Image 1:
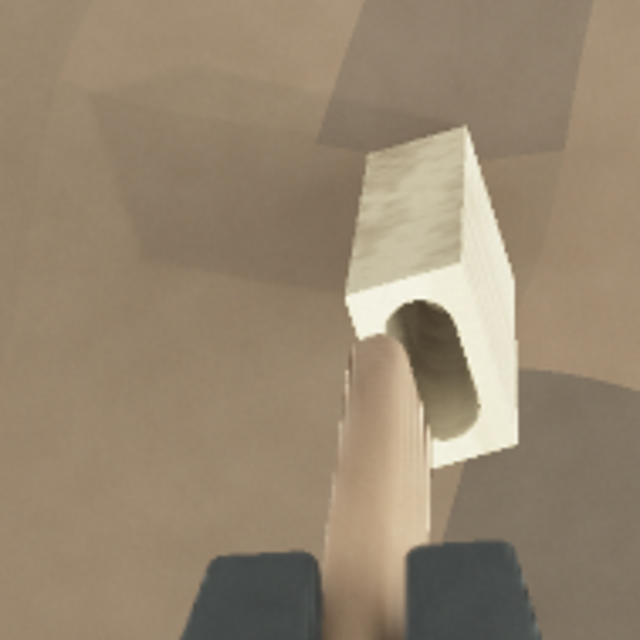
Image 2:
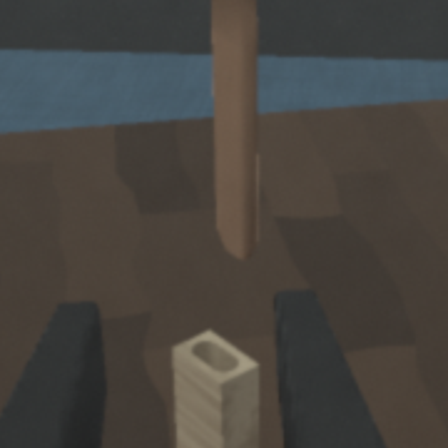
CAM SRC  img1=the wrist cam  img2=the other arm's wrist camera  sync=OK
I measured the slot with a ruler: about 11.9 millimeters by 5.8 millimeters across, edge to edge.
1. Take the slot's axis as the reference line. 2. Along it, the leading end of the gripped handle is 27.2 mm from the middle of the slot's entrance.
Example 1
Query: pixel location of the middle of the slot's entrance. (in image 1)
(431, 370)
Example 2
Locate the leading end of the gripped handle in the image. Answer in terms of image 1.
(392, 386)
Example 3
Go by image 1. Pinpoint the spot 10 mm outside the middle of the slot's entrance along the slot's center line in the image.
(429, 411)
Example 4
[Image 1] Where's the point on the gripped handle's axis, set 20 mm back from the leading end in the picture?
(384, 476)
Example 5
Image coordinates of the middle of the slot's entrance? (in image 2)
(215, 356)
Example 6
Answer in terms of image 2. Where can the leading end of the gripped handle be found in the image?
(237, 252)
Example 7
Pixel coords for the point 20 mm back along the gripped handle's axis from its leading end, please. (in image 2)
(236, 155)
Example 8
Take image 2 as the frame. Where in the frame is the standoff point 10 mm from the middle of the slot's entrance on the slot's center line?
(213, 313)
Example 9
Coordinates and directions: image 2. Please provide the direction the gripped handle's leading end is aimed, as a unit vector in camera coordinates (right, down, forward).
[0.01, 0.91, 0.42]
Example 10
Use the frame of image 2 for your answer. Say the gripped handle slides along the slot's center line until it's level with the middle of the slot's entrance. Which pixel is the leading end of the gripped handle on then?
(240, 374)
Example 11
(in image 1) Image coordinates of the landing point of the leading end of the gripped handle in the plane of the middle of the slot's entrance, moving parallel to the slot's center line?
(403, 277)
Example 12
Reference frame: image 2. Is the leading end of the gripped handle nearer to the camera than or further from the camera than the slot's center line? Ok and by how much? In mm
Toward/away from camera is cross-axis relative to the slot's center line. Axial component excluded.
6 mm nearer
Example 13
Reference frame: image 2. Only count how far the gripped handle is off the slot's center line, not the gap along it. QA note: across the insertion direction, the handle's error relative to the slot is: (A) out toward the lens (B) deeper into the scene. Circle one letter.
A
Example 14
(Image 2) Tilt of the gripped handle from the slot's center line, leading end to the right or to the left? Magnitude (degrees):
0.2° left
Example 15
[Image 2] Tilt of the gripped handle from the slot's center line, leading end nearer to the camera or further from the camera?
further
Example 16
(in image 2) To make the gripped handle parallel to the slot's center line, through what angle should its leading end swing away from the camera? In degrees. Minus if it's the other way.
-2.0
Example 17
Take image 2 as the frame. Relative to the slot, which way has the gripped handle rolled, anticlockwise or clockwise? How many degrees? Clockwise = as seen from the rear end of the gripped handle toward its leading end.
1.4° clockwise
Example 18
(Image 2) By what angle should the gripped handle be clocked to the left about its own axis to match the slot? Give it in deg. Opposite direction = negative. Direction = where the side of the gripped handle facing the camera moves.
-1.4
